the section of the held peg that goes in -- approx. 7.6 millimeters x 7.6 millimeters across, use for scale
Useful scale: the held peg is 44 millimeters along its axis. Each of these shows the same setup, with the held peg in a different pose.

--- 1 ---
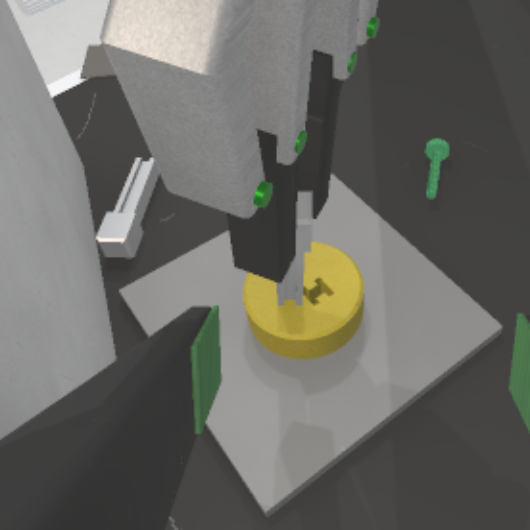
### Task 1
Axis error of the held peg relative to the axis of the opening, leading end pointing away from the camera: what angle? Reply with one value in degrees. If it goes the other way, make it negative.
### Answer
6
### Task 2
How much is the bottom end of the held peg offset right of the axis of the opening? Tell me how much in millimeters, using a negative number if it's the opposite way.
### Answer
-8
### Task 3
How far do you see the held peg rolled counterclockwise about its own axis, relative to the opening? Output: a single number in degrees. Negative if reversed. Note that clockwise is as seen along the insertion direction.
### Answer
-35
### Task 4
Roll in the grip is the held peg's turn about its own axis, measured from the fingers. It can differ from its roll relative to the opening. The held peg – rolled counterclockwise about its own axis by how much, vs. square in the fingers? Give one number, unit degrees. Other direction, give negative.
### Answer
24
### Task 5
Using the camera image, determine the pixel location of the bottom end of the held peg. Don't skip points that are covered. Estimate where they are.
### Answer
[289, 294]
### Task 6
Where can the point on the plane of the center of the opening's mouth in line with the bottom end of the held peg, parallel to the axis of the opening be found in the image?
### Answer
[290, 295]

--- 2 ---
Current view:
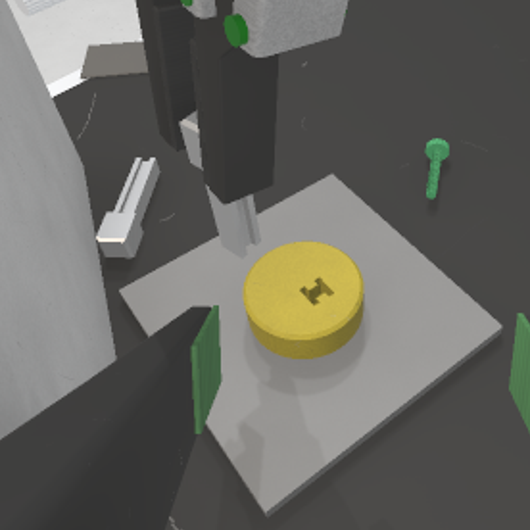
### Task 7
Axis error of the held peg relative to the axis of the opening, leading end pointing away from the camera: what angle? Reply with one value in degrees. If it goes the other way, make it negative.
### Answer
0
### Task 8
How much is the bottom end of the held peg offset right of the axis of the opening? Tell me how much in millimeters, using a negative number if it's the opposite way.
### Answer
-19
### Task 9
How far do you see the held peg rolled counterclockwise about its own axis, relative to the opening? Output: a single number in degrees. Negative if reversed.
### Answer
15
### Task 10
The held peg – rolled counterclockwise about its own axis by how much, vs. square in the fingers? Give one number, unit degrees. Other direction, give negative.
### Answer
15
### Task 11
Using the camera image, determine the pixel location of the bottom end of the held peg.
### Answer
[241, 243]
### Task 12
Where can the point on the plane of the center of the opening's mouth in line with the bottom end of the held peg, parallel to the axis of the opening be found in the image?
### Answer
[253, 296]

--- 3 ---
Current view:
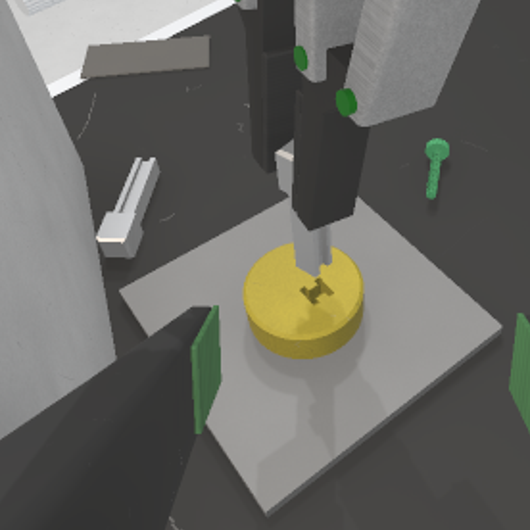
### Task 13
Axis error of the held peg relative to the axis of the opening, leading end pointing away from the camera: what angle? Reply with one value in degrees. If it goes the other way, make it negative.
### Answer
-3
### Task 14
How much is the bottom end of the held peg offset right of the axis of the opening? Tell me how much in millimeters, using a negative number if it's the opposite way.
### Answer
0
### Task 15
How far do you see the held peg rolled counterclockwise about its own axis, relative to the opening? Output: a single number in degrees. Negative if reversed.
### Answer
15
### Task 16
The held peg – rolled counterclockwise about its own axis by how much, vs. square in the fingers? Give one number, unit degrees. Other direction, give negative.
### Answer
22
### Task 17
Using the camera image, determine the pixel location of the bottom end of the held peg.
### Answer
[314, 264]
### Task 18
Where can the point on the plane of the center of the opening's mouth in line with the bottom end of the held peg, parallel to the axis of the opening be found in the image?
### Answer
[316, 286]

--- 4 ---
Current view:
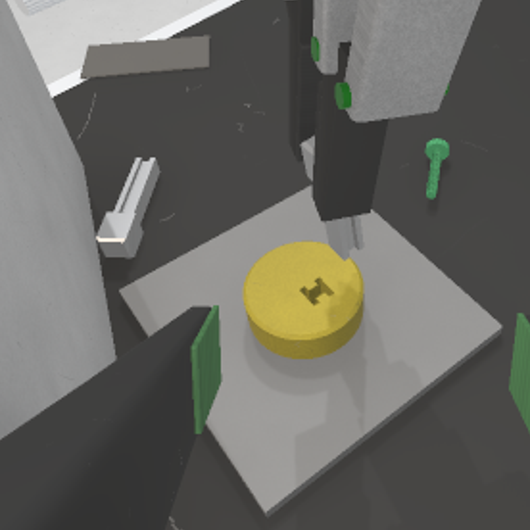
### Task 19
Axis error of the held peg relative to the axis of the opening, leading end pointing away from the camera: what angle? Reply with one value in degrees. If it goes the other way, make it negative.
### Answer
3
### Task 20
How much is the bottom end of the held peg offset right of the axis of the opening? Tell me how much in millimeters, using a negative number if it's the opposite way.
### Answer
10
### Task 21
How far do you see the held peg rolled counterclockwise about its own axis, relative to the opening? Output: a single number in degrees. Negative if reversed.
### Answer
0
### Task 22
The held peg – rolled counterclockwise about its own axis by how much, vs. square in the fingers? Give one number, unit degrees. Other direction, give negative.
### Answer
19
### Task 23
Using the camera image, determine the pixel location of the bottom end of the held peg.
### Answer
[346, 246]
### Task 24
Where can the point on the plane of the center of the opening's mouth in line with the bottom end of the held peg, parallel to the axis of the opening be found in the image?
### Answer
[347, 268]

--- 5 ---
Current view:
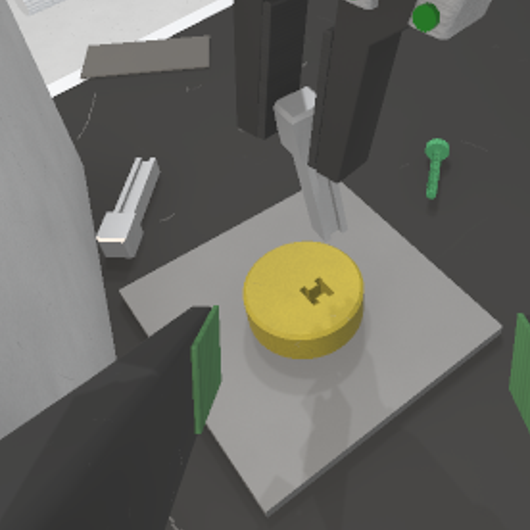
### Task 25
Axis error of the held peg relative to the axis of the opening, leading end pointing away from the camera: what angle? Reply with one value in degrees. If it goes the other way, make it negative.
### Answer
-3
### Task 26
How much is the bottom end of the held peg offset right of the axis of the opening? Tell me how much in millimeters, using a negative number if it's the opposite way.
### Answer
5
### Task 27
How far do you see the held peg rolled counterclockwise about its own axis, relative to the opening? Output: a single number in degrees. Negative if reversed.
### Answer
-5
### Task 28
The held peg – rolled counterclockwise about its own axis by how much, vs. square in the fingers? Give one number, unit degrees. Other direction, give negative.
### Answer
-20
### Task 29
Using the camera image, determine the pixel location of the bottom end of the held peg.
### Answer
[330, 229]
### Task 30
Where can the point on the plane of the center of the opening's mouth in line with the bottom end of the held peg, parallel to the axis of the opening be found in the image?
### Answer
[332, 276]

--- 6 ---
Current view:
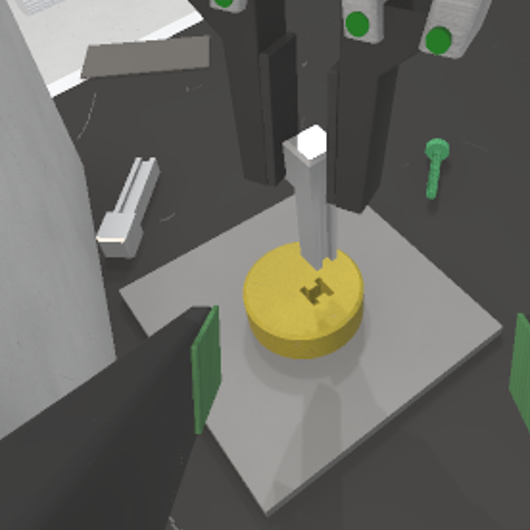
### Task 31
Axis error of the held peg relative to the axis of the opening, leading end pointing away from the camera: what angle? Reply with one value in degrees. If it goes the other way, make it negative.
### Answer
1
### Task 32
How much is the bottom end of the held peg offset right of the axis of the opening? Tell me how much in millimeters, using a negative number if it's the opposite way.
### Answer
2
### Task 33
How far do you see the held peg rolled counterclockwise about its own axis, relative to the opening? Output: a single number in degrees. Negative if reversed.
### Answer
2
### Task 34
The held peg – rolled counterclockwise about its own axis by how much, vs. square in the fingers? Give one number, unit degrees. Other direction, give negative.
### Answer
-26
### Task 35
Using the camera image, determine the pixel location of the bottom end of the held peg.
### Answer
[319, 256]
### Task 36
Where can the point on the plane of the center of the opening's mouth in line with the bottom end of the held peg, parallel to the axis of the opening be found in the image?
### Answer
[321, 288]

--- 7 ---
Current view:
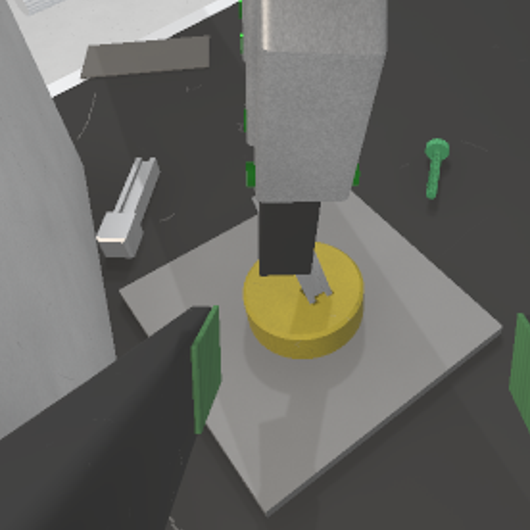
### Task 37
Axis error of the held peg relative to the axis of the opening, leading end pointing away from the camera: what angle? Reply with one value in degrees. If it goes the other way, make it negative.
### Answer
3
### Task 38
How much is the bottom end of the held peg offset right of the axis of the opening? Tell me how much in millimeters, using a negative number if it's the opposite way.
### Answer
0
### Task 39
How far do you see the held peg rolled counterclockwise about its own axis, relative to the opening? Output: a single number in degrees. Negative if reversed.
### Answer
-15
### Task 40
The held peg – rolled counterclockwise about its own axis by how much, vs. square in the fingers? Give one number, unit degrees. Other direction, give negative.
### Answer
15
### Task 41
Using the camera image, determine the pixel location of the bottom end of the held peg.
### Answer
[316, 289]
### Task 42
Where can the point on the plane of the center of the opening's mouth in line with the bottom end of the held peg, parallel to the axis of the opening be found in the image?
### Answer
[316, 291]

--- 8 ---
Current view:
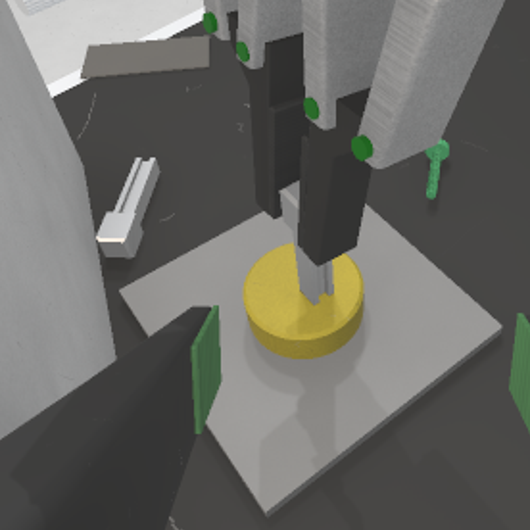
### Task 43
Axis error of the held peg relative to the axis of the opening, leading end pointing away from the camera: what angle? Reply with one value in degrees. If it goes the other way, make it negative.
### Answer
0
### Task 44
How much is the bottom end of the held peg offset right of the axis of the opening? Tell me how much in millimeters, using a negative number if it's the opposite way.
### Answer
0
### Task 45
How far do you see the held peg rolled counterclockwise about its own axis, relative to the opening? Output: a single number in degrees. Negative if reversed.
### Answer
0
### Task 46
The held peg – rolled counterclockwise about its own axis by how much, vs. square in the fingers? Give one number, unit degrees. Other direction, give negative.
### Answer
0
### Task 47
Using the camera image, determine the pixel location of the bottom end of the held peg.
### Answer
[316, 291]
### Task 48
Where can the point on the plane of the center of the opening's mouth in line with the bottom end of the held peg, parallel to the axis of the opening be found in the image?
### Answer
[316, 291]
